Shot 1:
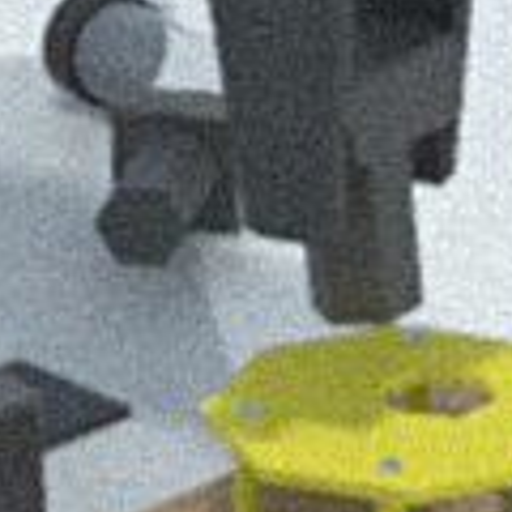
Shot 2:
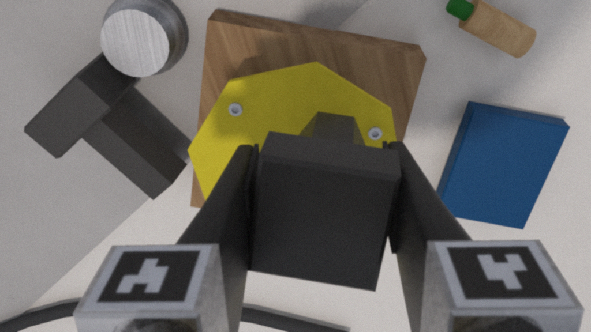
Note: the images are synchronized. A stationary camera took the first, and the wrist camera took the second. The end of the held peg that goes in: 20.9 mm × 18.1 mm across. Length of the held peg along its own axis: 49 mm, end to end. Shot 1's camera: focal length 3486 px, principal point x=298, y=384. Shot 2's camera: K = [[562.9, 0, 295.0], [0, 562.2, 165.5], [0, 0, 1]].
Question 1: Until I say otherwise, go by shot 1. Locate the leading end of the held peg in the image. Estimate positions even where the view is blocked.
x=367, y=305
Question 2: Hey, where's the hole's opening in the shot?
x=439, y=391
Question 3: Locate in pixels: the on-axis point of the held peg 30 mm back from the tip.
x=350, y=148
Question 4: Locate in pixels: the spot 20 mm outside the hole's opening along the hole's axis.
x=439, y=286
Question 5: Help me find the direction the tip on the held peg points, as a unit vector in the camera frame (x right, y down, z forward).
[0.11, 0.90, 0.42]
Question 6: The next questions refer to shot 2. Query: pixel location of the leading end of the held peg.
x=331, y=143
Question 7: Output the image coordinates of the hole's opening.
x=318, y=175
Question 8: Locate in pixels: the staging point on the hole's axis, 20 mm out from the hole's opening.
x=318, y=209
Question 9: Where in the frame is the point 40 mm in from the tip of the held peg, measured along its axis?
x=322, y=208
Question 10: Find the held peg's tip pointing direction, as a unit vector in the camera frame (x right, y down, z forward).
[0.11, -0.41, 0.91]
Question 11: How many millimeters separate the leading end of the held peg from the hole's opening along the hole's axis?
11.3 mm
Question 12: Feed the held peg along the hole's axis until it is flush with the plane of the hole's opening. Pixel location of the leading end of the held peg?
x=330, y=127
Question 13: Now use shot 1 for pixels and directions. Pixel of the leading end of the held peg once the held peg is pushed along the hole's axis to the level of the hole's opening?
x=368, y=363
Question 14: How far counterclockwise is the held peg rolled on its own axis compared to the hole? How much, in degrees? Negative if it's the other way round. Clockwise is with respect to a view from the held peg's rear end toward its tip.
3
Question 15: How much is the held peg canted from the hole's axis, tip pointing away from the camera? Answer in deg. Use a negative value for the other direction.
1
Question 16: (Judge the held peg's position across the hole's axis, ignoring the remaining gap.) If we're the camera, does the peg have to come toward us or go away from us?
toward us
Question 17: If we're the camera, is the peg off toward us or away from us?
away from us
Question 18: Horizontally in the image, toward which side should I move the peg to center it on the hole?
The right.
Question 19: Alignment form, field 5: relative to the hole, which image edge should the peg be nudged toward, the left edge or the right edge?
Right edge
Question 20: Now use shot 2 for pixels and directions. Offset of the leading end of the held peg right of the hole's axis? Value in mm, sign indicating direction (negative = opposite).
3.9
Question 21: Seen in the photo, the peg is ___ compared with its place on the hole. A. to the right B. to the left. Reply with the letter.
A
